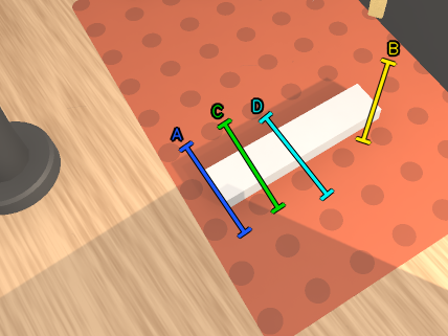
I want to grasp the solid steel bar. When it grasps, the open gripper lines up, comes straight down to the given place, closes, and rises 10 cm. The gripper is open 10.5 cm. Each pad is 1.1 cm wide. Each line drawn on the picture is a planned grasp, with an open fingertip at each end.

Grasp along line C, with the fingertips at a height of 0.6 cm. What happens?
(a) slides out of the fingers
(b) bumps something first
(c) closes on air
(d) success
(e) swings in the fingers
e
